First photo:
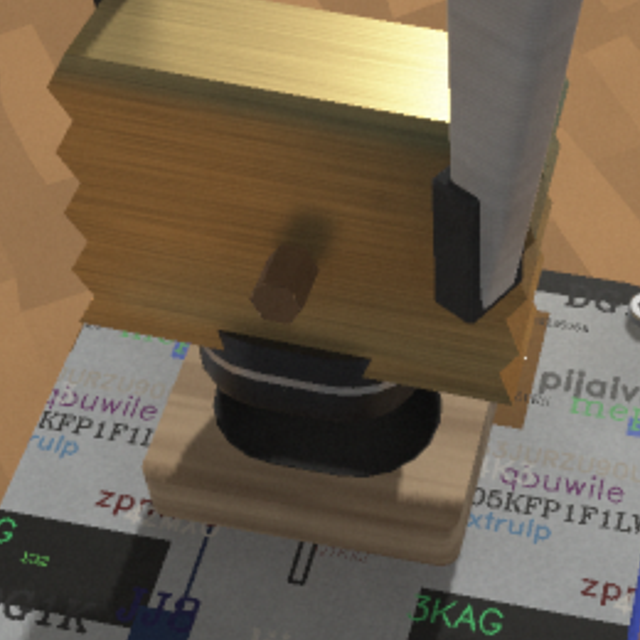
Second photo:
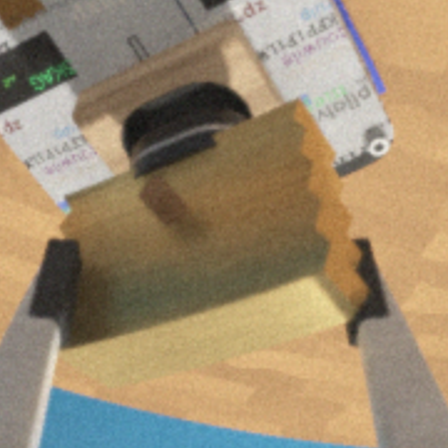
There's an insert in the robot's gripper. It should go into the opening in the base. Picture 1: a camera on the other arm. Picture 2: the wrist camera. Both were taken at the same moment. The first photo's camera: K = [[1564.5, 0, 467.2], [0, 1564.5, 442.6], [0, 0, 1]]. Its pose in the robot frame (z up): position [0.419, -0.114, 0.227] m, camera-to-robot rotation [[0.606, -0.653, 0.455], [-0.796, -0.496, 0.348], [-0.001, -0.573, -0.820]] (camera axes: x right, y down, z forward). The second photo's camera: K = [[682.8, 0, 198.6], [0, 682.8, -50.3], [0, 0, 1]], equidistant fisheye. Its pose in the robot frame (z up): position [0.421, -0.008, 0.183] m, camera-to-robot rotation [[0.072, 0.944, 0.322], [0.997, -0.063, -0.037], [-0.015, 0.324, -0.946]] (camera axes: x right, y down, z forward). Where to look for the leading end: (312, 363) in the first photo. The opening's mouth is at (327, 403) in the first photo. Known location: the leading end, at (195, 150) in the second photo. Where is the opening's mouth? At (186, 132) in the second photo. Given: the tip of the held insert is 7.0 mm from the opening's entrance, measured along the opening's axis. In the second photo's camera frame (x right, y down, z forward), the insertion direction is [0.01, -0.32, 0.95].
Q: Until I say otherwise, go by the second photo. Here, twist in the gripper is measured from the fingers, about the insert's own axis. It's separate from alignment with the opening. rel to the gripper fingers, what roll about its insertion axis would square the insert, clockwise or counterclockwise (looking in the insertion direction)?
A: clockwise

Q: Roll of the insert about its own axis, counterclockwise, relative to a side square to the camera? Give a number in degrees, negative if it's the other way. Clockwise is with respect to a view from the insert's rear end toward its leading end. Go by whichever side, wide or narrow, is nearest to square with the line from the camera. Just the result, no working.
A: 28.5

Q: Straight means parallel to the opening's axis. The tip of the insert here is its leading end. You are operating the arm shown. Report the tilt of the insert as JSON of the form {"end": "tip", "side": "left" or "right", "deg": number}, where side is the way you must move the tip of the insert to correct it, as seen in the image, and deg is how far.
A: {"end": "tip", "side": "right", "deg": 3.0}

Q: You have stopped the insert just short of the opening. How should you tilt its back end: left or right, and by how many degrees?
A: Left, 3.0°

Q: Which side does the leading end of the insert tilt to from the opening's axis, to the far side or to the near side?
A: near side

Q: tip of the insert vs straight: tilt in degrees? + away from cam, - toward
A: -9.6°

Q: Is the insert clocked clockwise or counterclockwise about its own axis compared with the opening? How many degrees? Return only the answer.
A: 0.6 degrees counterclockwise

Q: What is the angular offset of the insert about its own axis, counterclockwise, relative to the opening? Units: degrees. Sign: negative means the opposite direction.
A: 0.6

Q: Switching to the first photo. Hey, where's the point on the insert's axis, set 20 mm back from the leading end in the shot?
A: (313, 250)

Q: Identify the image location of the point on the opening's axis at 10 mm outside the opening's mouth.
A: (322, 359)

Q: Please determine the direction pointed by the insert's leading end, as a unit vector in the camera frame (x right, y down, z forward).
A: [-0.08, 0.69, 0.72]

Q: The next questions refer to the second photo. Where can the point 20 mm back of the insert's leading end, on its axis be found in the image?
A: (198, 218)

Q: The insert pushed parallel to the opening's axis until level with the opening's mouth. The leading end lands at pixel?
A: (196, 132)

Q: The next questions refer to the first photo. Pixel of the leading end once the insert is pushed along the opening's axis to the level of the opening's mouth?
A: (316, 393)
